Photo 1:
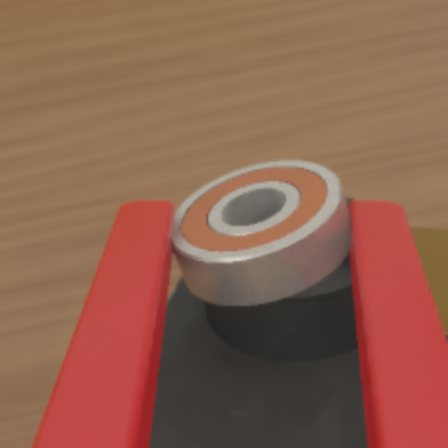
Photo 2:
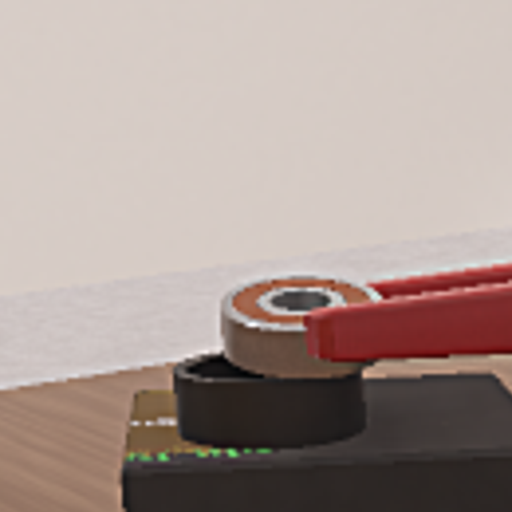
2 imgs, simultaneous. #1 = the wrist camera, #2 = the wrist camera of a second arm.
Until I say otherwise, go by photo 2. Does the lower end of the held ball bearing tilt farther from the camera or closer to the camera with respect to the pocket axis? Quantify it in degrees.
11 deg farther
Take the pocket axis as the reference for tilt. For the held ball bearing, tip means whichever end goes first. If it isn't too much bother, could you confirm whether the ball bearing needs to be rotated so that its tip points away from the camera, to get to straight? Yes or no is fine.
No
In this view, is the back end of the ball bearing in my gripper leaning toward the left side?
No
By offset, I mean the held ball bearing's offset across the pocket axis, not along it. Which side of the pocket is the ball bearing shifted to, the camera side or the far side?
The camera side, 2.2 mm.
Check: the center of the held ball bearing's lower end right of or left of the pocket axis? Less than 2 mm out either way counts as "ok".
right
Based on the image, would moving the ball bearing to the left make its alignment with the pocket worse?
No
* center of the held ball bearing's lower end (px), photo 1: (268, 251)
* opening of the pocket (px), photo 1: (297, 244)
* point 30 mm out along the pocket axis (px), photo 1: (280, 27)
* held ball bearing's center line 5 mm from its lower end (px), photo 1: (257, 218)
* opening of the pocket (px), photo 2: (265, 363)
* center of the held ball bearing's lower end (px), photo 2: (303, 347)
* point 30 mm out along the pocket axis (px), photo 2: (244, 145)
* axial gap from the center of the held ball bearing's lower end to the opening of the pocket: 2.3 mm
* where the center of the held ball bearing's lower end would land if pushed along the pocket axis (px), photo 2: (305, 364)
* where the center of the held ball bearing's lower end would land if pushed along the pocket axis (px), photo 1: (269, 266)
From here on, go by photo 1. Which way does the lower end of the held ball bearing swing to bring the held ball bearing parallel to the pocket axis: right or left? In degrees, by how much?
11 deg left
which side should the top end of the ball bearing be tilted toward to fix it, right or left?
right
